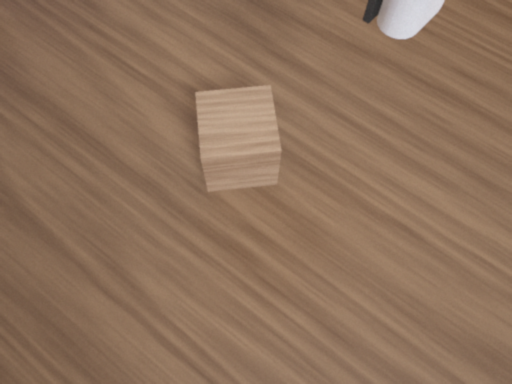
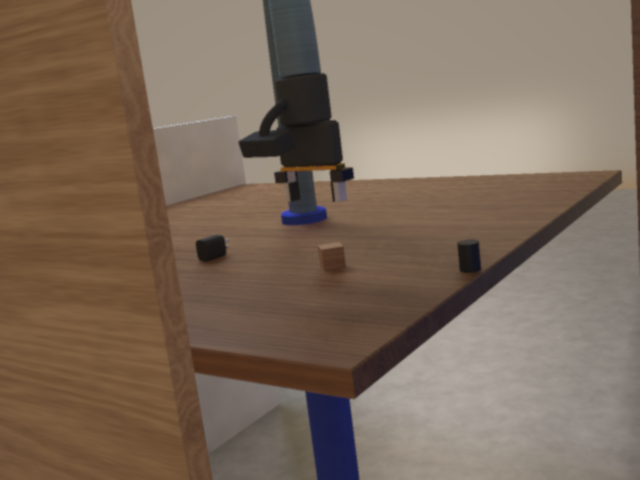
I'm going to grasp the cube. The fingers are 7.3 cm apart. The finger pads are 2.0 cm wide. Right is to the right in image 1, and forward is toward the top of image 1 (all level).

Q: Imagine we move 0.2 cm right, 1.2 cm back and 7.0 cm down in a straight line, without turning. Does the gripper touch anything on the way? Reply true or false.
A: false
